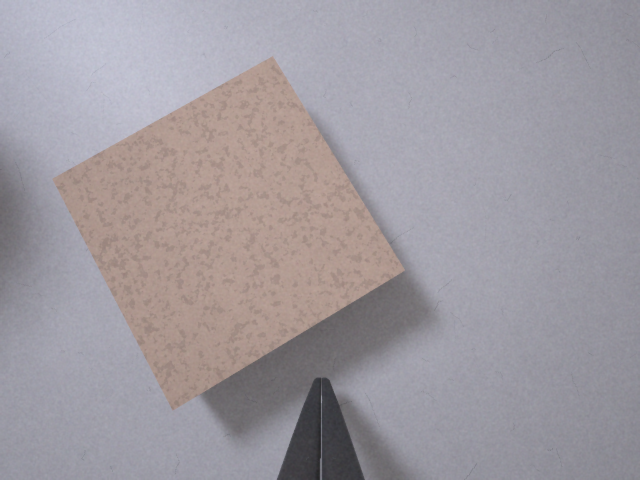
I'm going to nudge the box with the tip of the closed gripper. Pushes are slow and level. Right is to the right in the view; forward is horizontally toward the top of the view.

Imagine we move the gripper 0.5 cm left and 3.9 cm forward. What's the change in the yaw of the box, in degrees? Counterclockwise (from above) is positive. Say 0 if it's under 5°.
10

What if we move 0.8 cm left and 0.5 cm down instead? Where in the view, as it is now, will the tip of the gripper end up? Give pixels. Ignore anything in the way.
(302, 376)
